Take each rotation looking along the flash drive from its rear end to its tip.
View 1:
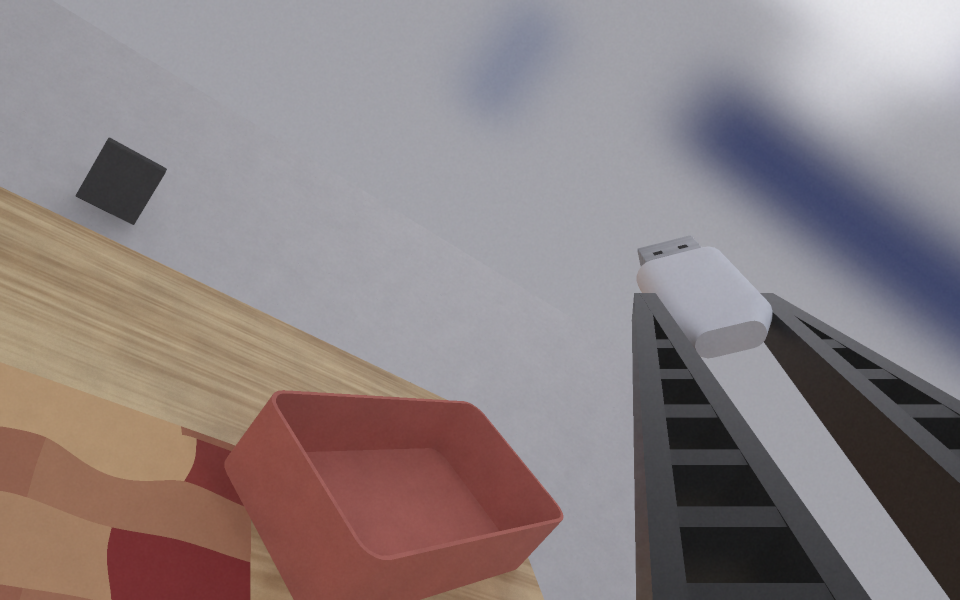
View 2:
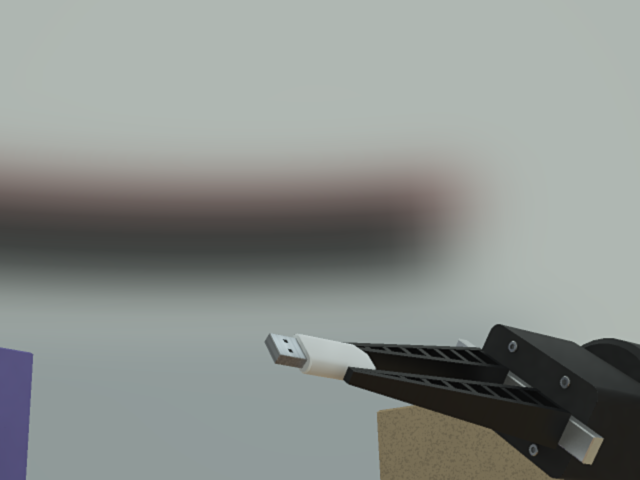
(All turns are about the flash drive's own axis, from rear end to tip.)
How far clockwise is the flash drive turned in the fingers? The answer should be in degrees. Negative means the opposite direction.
-15

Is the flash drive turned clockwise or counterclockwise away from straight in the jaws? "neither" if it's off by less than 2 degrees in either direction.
counterclockwise

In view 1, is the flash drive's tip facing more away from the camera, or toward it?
away
